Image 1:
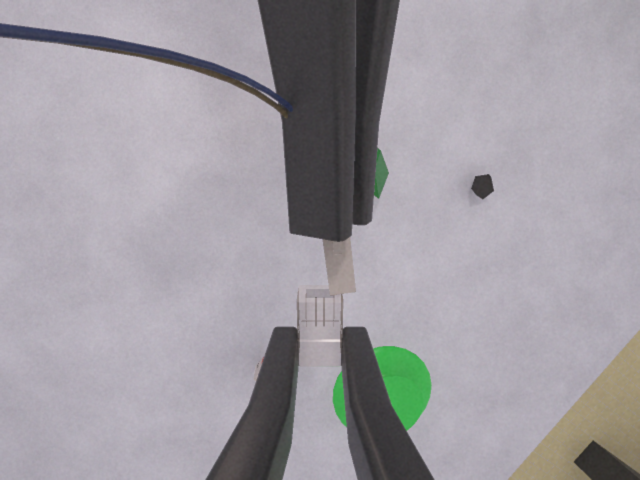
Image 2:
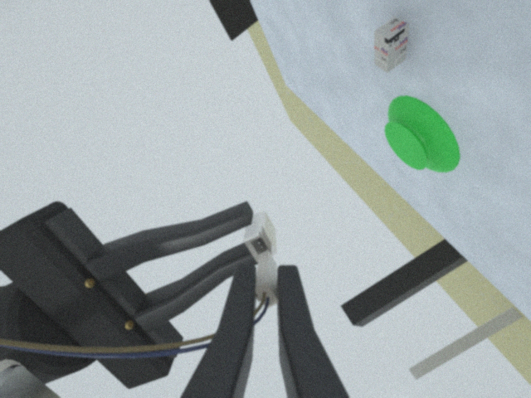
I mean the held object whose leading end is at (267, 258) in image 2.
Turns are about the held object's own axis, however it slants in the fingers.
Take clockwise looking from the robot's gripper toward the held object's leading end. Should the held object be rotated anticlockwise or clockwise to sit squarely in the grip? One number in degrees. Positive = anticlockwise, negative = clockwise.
-30

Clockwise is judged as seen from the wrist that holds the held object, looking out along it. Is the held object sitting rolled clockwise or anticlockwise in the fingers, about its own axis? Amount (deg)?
30 degrees anticlockwise

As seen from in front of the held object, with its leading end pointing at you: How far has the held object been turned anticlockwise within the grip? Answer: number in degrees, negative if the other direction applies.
-30

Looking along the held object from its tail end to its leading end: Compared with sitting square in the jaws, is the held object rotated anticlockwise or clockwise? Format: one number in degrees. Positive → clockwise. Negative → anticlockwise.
-30
